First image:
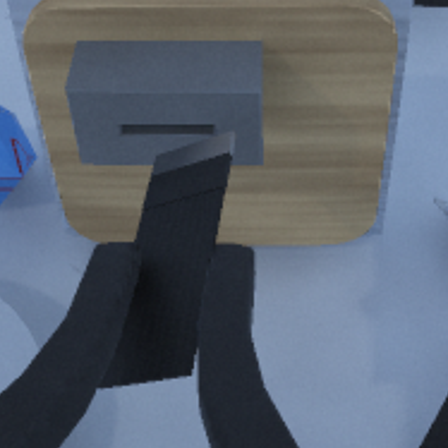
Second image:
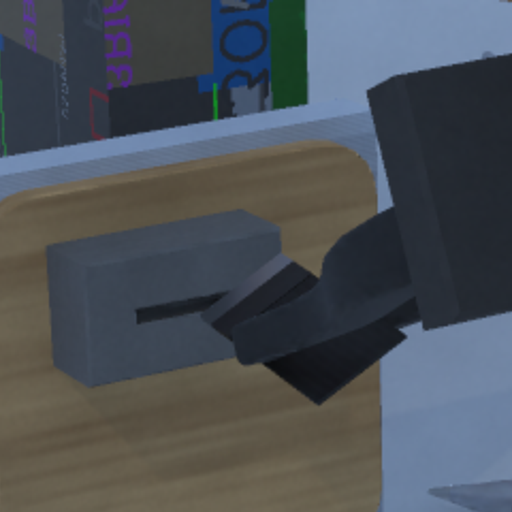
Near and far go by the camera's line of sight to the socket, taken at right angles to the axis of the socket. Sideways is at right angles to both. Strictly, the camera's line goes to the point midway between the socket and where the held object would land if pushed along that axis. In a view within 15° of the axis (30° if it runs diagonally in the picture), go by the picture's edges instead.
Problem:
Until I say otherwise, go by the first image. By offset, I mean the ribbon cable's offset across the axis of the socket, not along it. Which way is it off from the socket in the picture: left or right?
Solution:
Right
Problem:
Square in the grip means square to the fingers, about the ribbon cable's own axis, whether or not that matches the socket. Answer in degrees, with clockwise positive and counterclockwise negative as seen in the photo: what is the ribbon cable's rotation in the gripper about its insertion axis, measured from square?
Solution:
-29°
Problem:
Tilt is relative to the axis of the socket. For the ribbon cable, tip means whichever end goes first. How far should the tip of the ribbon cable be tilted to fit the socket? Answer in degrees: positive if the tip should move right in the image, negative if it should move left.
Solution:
-7°
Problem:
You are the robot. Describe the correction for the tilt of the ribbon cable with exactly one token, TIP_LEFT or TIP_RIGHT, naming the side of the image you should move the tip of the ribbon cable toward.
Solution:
TIP_LEFT
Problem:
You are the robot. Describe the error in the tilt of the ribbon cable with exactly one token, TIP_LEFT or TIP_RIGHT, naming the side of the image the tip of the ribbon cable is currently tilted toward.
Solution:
TIP_RIGHT
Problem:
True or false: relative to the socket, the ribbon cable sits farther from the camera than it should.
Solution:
False
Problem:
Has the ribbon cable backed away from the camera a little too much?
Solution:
No
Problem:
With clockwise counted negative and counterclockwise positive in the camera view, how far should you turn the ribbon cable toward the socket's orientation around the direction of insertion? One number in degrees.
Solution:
-30°
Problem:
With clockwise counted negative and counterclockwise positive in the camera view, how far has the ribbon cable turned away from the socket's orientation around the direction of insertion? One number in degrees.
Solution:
+30°
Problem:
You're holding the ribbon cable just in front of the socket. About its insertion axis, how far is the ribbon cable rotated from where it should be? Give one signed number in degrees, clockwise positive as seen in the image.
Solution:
-30°
